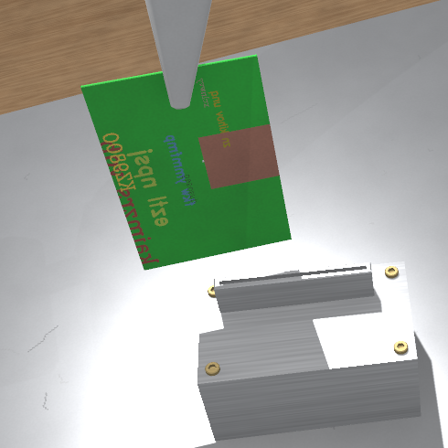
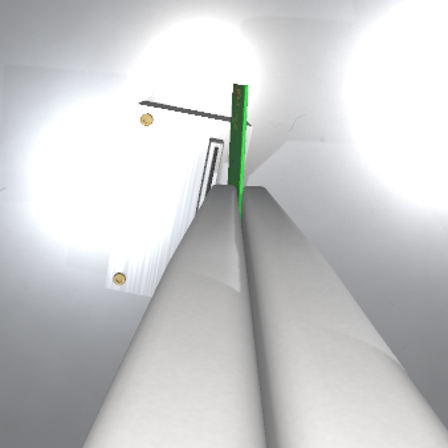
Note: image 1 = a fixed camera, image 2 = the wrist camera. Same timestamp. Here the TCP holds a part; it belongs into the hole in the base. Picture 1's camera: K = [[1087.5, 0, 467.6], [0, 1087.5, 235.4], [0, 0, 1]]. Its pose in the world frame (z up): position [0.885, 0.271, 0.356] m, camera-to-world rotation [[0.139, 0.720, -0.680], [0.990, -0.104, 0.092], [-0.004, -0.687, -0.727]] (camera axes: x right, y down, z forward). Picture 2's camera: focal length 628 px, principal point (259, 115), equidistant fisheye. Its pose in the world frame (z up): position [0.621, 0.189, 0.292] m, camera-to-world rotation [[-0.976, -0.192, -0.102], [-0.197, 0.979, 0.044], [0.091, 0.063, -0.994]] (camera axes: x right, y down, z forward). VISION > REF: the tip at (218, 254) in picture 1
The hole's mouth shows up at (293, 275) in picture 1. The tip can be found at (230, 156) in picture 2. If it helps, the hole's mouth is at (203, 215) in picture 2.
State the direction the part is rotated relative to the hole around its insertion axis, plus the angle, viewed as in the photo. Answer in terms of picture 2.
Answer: counterclockwise, 8°

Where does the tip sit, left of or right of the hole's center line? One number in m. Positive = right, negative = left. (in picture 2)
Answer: 0.010

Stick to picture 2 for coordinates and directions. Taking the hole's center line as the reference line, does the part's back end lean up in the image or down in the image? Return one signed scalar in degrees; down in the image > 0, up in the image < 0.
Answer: 0

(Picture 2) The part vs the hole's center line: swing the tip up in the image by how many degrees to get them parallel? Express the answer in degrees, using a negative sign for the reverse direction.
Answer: 0

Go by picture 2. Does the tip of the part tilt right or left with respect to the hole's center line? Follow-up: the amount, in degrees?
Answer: right, 1°

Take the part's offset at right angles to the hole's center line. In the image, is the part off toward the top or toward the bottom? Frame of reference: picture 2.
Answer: Top

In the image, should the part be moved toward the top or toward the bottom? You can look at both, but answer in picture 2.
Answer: Bottom
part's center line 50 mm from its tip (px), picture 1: (192, 155)
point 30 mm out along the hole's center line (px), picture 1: (282, 219)
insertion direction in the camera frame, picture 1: [0.00, 0.69, 0.73]
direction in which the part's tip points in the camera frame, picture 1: [0.01, 0.67, 0.74]
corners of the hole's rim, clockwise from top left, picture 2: (213, 148), (218, 148), (193, 280), (189, 279)
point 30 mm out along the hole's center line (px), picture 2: (203, 234)
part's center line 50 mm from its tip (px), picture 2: (234, 177)
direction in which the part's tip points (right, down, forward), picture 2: [-0.08, -0.06, 1.00]
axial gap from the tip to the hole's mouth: 0.010 m
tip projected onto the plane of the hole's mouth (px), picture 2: (228, 153)
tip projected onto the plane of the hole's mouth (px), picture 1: (223, 272)
